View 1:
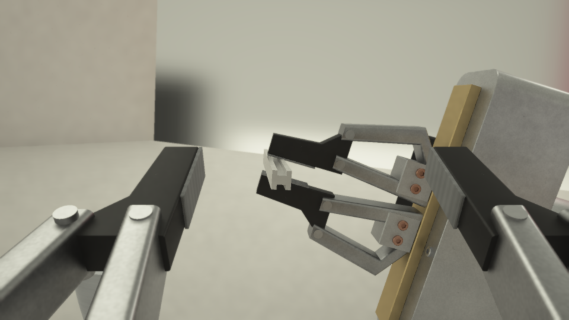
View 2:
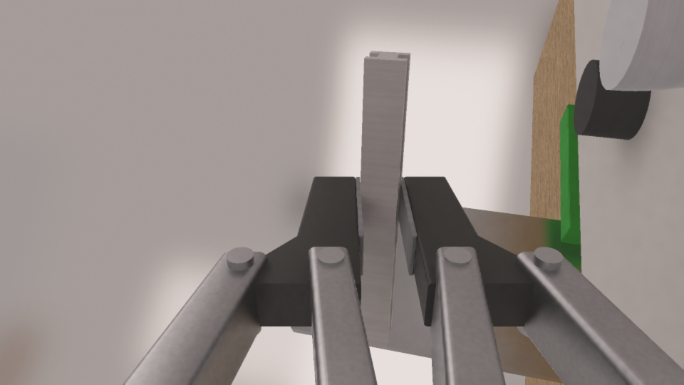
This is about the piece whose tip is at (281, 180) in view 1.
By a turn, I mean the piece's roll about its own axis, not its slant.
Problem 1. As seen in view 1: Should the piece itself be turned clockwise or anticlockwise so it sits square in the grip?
clockwise
